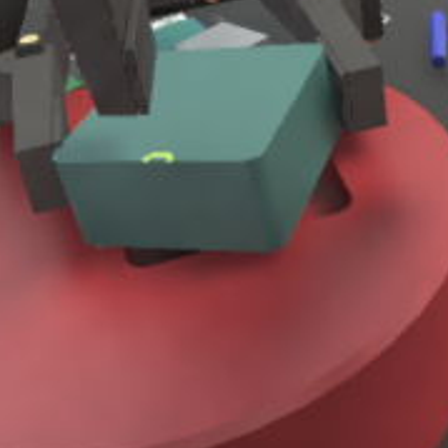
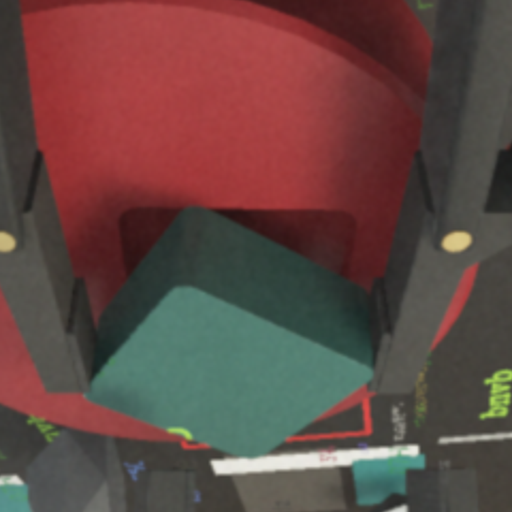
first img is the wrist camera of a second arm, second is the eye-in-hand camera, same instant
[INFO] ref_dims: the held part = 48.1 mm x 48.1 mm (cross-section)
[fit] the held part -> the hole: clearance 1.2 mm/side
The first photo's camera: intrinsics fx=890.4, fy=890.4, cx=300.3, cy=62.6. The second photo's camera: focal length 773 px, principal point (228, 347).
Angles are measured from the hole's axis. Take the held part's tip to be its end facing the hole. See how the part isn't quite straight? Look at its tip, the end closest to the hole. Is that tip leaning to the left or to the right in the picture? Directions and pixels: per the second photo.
Right
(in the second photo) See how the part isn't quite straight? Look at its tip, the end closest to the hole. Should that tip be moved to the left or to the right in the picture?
Left
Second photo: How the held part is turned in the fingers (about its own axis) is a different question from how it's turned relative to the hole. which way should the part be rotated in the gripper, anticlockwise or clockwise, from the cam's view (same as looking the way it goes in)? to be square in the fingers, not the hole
anticlockwise
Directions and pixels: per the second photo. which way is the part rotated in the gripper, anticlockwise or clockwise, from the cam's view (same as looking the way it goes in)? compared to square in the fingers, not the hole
clockwise
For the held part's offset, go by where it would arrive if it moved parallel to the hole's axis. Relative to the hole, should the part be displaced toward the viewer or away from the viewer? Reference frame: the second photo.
Toward the viewer
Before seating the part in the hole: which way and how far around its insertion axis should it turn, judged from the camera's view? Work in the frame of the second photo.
counterclockwise 32°
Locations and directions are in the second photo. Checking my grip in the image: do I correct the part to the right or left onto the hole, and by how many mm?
Right, 2 mm
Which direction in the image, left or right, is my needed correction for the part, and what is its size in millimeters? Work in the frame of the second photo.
Right, 2 mm
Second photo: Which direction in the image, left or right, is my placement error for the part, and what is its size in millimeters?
Left, 2 mm
